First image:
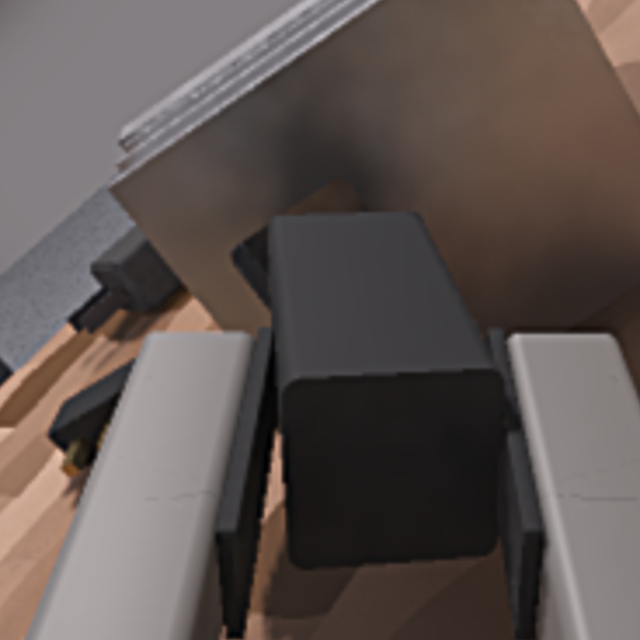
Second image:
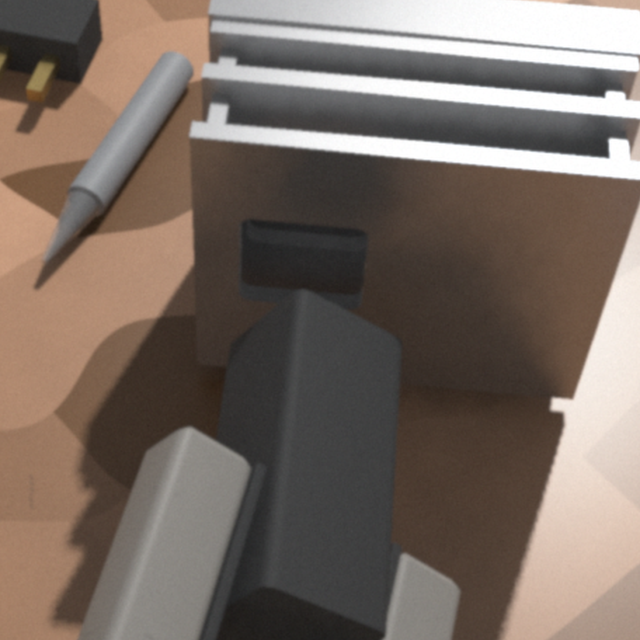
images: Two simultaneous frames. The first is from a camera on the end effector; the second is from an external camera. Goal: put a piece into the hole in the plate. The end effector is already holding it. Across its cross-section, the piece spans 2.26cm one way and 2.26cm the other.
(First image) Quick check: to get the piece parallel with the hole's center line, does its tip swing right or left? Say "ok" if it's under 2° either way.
ok
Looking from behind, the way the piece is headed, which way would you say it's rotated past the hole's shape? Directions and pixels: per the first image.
Clockwise.
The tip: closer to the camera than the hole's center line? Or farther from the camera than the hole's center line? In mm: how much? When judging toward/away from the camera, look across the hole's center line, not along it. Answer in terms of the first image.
Closer, 4 mm
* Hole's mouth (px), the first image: (324, 269)
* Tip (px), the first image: (347, 287)
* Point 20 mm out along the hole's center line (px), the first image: (333, 314)
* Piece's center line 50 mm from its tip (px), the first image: (389, 452)
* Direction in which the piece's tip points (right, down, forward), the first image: [-0.13, -0.40, 0.91]
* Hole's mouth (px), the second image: (301, 265)
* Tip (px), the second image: (315, 344)
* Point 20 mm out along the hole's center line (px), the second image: (291, 353)
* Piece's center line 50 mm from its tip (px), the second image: (287, 608)
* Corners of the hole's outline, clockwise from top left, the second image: (239, 217), (369, 230), (360, 310), (238, 299)
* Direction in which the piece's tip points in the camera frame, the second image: [0.08, -0.77, 0.63]
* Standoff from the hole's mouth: 19 mm
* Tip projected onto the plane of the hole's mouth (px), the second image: (324, 260)
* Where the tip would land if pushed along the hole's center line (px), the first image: (336, 245)
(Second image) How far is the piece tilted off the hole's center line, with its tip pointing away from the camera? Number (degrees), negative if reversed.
0
